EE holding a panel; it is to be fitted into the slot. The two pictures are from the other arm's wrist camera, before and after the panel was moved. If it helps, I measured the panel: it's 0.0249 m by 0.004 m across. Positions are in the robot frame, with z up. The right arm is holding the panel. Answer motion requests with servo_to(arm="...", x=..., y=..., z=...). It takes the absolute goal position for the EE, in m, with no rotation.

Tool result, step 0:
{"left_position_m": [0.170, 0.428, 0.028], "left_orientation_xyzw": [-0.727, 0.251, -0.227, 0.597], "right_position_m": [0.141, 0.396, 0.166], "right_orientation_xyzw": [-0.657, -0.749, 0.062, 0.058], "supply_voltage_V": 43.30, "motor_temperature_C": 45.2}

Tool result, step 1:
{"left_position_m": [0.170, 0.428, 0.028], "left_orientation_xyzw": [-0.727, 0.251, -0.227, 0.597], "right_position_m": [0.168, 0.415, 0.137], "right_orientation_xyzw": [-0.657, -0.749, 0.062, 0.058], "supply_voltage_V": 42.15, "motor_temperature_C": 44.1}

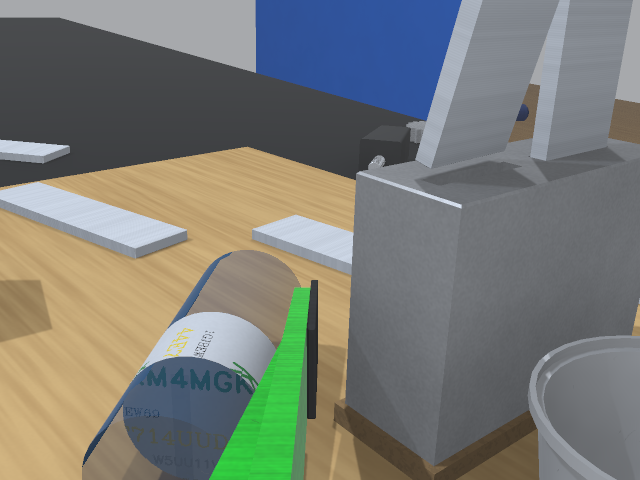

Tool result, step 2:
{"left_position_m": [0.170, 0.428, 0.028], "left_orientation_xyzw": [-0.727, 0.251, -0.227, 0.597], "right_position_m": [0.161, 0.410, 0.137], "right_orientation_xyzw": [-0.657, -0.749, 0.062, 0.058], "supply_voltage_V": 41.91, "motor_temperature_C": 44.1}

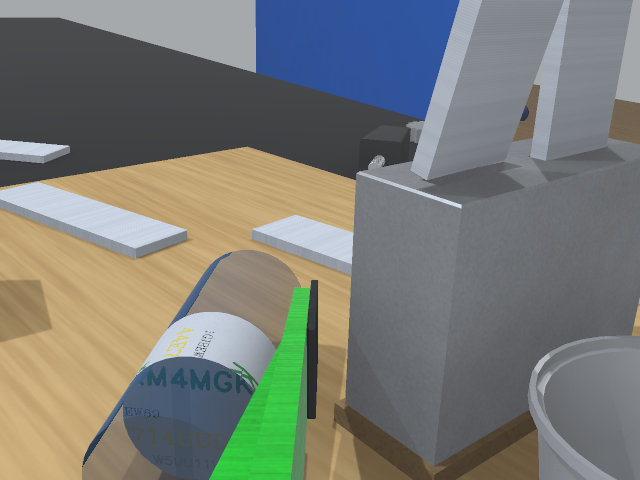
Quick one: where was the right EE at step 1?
[0.168, 0.415, 0.137]
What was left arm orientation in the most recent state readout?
[-0.727, 0.251, -0.227, 0.597]
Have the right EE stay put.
servo_to(arm="right", x=0.161, y=0.410, z=0.137)
